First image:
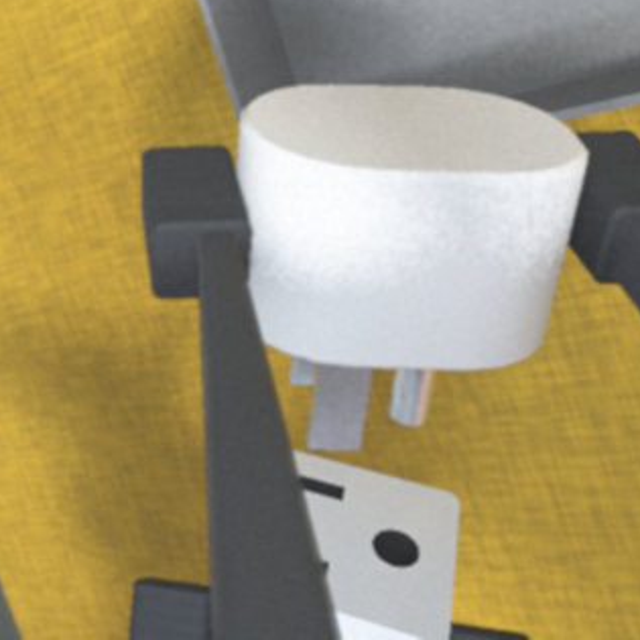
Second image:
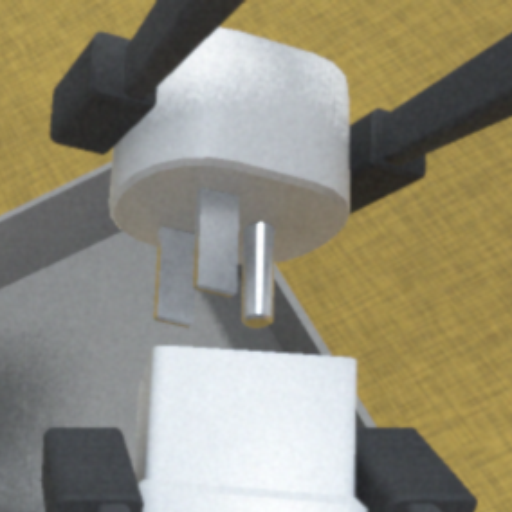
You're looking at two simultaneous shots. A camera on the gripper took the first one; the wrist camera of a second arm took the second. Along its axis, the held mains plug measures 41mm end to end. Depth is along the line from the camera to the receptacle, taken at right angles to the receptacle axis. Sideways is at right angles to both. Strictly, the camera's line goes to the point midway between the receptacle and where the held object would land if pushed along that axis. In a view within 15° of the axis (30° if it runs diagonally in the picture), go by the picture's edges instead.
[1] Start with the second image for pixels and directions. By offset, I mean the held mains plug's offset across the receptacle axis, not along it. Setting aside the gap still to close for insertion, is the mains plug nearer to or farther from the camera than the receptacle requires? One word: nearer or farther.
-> farther
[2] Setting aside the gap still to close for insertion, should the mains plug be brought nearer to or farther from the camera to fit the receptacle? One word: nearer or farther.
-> nearer
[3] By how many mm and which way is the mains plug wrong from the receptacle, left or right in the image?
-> 2.4 mm left
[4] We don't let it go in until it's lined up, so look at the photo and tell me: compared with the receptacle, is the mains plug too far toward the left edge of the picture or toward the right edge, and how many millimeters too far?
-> Toward the left edge, 2.4 mm
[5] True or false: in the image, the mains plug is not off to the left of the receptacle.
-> False
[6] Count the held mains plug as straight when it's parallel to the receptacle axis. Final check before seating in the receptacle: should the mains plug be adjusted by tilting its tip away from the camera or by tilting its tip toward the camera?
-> It should be adjusted by tilting its tip 5° away from the camera.
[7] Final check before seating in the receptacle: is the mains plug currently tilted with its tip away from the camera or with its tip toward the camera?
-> It is tilted with its tip 5° toward the camera.
